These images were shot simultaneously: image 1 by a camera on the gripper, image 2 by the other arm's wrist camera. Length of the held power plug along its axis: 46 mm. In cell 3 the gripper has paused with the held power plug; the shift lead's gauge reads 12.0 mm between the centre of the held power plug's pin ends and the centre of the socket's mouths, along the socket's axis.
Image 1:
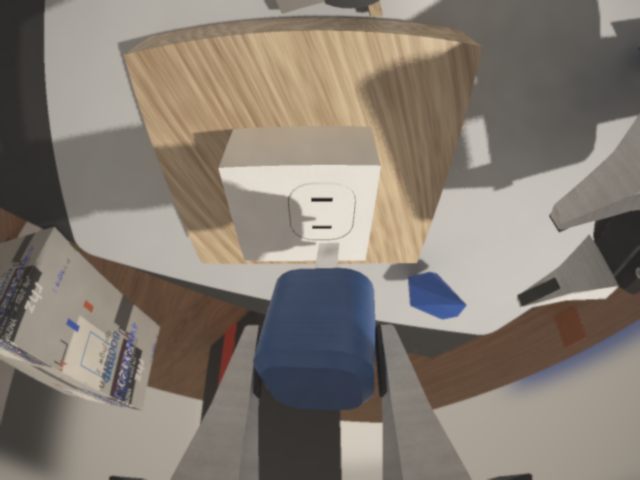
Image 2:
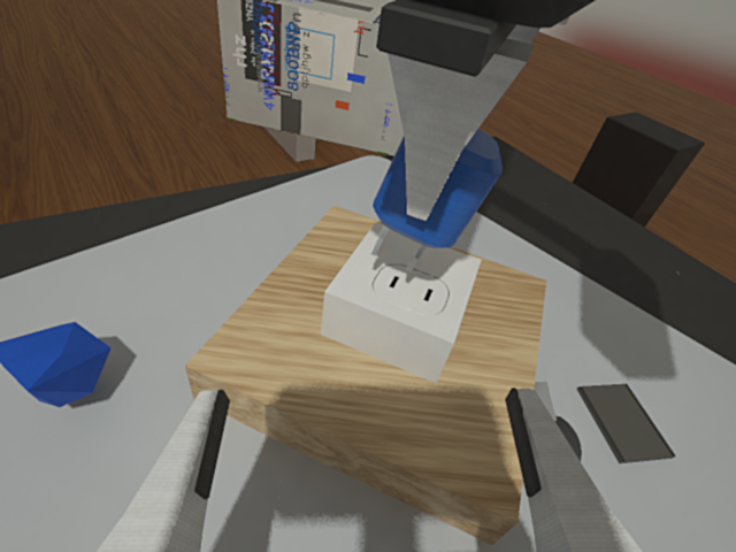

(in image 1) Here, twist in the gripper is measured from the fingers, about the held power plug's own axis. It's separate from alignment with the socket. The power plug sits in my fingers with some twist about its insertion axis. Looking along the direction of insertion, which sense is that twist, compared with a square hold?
Counterclockwise
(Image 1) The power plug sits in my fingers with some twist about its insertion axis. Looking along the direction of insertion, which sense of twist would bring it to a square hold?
Clockwise
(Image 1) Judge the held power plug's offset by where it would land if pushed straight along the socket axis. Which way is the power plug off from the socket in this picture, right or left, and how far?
Right, 2.9 mm
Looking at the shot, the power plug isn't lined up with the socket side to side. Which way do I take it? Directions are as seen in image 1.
Left
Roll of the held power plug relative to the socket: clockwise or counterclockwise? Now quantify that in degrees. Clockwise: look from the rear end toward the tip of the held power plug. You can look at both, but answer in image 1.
Counterclockwise, 9°
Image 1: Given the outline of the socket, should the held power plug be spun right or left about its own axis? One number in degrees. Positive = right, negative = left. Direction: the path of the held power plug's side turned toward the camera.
9
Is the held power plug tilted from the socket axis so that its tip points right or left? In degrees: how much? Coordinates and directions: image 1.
Right, 6°
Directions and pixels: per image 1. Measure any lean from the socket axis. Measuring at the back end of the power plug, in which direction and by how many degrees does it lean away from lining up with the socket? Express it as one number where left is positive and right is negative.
+6°
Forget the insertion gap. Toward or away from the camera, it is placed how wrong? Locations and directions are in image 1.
Too far away from the camera
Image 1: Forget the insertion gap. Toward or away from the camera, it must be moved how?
Toward the camera
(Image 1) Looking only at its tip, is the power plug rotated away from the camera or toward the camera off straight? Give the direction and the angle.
Away from the camera, 12°
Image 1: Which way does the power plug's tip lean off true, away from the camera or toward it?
Away
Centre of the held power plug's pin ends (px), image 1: (332, 259)
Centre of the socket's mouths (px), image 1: (321, 214)
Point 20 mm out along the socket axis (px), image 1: (322, 264)
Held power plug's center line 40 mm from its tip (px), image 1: (317, 370)
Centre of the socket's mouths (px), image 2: (411, 288)
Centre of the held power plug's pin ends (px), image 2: (391, 259)
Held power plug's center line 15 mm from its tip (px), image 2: (411, 223)
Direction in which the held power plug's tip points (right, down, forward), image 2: [-0.37, 0.71, 0.60]
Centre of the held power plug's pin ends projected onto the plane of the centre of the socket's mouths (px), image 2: (385, 285)
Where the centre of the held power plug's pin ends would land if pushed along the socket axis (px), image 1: (331, 231)
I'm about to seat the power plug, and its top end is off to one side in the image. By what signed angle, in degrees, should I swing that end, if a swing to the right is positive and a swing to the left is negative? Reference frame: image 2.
-13°
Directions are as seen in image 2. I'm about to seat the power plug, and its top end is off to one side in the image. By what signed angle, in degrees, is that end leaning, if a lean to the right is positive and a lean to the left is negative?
13°
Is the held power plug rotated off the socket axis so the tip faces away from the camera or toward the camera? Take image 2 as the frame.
Toward
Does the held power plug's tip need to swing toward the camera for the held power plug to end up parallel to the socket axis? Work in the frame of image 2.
No
